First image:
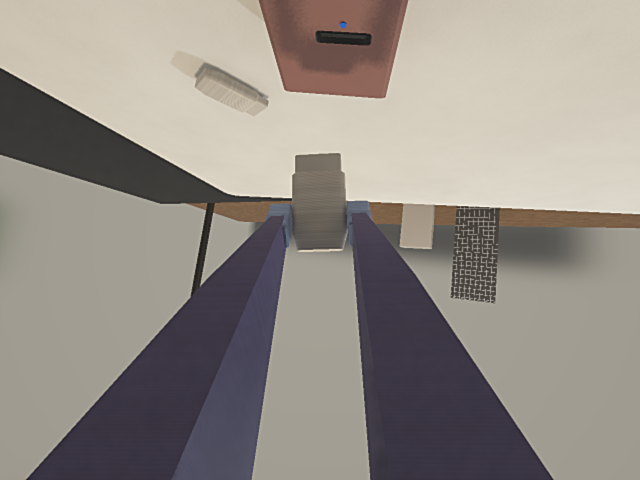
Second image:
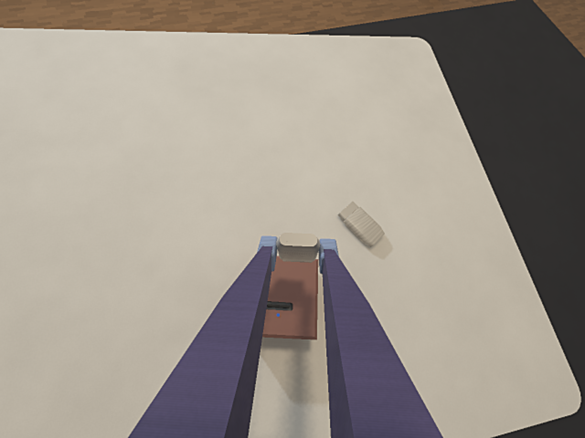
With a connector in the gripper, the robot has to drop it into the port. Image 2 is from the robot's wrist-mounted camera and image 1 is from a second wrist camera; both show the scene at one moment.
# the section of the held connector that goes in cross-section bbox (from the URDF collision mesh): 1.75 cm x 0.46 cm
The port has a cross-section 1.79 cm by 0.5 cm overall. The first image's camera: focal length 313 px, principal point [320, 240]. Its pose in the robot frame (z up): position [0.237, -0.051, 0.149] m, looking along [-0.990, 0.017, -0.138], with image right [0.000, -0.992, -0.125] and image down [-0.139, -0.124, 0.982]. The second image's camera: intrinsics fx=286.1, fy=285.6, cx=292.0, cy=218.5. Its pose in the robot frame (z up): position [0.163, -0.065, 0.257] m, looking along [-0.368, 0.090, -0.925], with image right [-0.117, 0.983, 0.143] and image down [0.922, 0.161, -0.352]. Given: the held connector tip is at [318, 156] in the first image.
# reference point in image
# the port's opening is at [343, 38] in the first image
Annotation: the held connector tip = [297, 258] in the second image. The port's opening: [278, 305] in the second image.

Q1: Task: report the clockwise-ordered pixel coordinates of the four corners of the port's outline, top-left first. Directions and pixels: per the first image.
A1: [314, 30], [372, 33], [371, 46], [315, 42]

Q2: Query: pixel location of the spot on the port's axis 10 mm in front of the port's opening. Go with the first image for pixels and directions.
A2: [339, 66]

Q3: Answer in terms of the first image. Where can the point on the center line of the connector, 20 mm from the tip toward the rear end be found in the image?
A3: [319, 207]

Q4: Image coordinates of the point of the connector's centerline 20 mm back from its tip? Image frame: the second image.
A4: [298, 248]

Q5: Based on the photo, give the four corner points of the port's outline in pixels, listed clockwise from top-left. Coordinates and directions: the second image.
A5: [264, 300], [293, 302], [292, 311], [263, 309]

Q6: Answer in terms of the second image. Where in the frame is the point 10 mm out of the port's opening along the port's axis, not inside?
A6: [280, 304]

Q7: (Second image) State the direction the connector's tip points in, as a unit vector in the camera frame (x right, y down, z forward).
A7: [0.01, 0.35, 0.94]

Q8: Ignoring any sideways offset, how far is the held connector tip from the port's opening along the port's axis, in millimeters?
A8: 29.4 mm

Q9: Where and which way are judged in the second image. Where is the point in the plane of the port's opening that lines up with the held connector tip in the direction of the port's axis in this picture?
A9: [290, 268]

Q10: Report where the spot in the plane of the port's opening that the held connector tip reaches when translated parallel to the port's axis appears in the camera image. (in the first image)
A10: [327, 85]

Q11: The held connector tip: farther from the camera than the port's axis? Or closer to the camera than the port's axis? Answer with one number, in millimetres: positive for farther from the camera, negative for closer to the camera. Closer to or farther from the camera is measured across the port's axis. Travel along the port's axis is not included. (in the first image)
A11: 24.7

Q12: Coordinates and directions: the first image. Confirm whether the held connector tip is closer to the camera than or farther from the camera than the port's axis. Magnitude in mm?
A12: 24.7 mm farther

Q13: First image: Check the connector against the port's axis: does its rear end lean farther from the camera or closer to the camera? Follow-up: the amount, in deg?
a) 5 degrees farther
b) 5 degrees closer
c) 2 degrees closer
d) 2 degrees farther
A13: c

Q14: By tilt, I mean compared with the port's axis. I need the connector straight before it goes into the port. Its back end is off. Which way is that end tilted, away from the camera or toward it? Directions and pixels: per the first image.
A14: Toward the camera.

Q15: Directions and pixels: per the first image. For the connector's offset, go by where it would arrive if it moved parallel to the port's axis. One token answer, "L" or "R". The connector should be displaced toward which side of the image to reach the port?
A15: R

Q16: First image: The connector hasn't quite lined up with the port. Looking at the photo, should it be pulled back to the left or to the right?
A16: It should be pulled back to the right.
